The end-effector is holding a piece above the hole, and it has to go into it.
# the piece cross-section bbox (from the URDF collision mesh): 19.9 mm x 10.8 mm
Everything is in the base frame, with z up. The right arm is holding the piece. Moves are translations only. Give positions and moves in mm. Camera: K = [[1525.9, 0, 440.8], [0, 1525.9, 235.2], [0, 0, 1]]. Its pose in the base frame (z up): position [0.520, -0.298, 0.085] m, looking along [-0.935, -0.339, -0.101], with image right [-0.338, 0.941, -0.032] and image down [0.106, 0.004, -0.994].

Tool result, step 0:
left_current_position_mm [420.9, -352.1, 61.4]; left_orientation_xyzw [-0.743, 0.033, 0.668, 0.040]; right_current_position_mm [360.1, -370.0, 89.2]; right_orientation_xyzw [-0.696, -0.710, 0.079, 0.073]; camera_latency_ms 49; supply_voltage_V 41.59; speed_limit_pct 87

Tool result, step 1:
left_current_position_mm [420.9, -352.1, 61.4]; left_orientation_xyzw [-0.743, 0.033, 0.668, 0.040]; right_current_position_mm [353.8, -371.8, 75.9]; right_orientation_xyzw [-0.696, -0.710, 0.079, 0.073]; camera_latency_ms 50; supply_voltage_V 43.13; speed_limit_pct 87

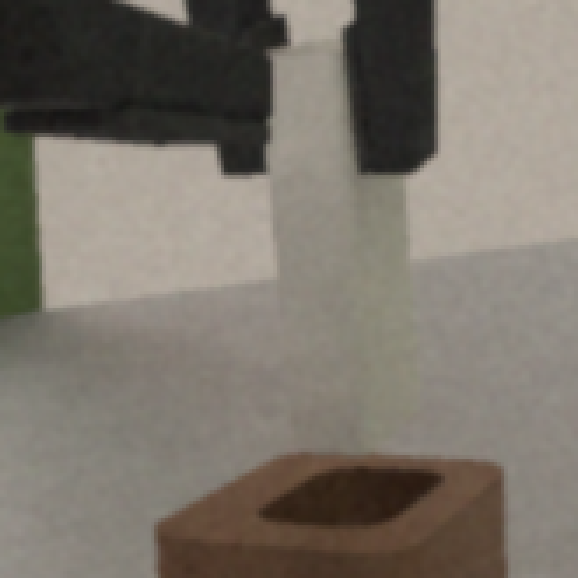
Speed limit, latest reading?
87%
